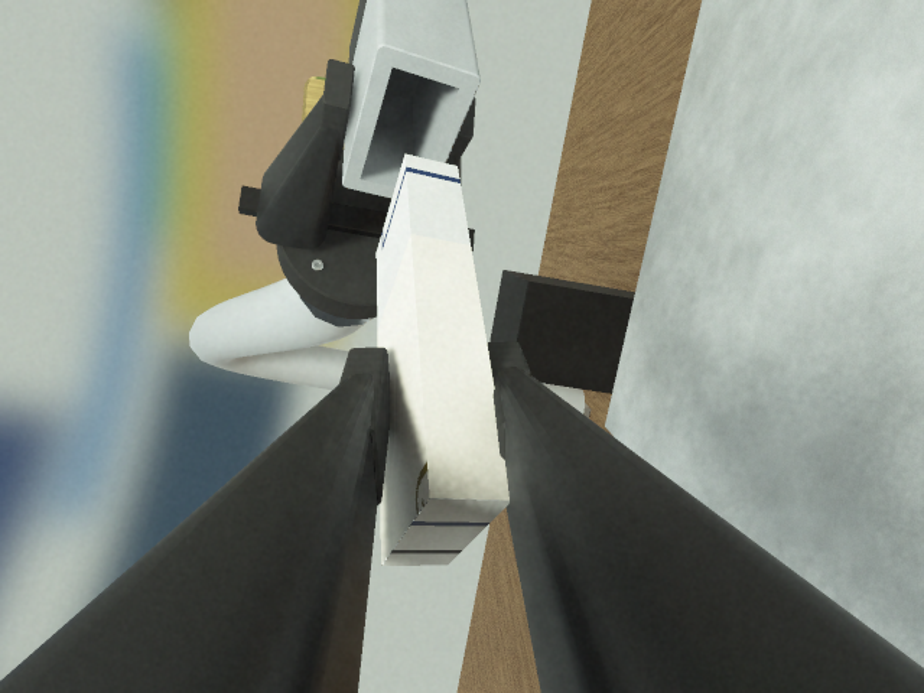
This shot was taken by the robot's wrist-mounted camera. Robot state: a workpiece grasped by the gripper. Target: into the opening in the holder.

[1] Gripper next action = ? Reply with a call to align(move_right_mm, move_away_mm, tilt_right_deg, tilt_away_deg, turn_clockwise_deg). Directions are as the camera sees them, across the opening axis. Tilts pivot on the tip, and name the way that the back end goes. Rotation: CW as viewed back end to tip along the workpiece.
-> align(-1.3, -1.7, -1, 4, 2)
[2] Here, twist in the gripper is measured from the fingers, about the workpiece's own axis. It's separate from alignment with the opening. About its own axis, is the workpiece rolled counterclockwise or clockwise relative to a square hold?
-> clockwise
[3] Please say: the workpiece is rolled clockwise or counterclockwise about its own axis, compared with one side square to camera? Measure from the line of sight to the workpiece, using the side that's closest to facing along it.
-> clockwise
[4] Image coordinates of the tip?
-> (414, 212)
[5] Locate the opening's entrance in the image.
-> (406, 137)
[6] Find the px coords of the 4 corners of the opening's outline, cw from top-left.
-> (392, 67), (459, 88), (417, 192), (360, 179)
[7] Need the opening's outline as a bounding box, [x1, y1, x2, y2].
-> [360, 67, 459, 192]
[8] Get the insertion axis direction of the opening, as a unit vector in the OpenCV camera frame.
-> [-0.08, -0.84, 0.54]
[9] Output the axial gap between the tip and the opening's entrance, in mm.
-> 27.5
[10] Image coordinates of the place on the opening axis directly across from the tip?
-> (408, 207)
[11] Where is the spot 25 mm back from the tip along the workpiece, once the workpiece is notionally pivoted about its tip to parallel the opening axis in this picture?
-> (417, 290)
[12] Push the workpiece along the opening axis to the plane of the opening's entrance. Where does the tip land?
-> (410, 142)
